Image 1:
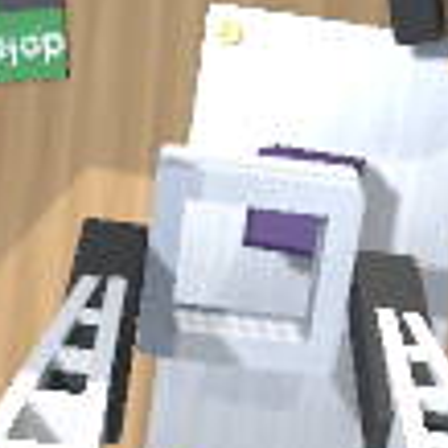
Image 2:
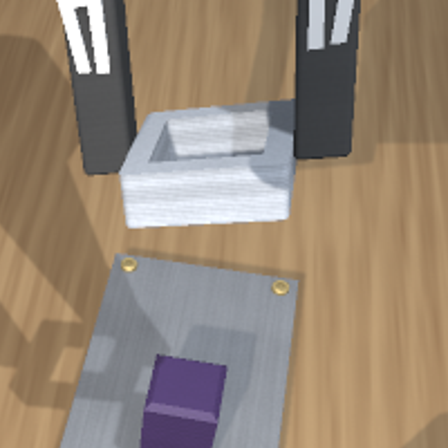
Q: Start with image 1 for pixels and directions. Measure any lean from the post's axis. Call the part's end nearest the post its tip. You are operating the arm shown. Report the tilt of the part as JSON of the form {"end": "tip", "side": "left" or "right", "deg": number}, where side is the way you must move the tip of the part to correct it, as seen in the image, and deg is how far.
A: {"end": "tip", "side": "right", "deg": 10}
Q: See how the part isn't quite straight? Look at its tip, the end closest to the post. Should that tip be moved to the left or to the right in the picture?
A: Right
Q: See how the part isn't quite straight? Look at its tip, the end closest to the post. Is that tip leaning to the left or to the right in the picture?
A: Left
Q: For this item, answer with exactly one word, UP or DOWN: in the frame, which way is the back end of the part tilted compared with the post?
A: DOWN
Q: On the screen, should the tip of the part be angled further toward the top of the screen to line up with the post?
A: No
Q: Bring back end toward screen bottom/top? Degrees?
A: Toward screen top, 15°
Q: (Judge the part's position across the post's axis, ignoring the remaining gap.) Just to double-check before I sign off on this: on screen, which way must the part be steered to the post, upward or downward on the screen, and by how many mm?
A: Upward, 1 mm
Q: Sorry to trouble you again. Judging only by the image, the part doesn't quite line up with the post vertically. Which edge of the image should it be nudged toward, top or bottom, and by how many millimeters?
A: Top, 1 mm
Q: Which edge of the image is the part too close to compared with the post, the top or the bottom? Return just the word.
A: bottom
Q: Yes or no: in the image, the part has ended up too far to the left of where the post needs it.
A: No
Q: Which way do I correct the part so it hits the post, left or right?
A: left
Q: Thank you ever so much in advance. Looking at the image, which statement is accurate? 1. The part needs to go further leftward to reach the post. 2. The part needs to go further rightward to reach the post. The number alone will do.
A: 1
